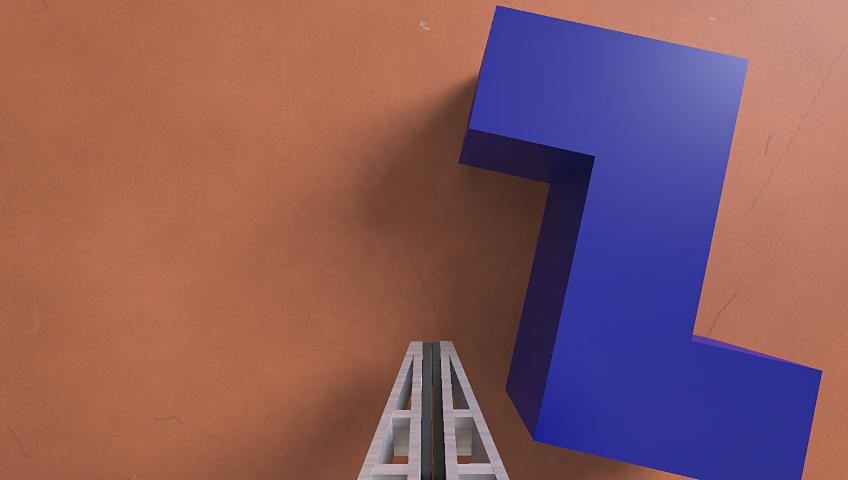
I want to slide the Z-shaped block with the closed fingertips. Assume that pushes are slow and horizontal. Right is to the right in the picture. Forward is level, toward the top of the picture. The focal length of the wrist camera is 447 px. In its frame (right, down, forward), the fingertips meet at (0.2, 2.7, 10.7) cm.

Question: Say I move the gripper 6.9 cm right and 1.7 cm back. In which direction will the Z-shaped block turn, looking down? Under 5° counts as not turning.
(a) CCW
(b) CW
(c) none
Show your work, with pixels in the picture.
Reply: The push goes from (431, 351) to (724, 425).
In the picture, it goes mostly right.
The center of mass is at (608, 249).
The push's line passes below the center of mass.
Pushing right, below the center of mass, turns it counterclockwise.
Answer: a
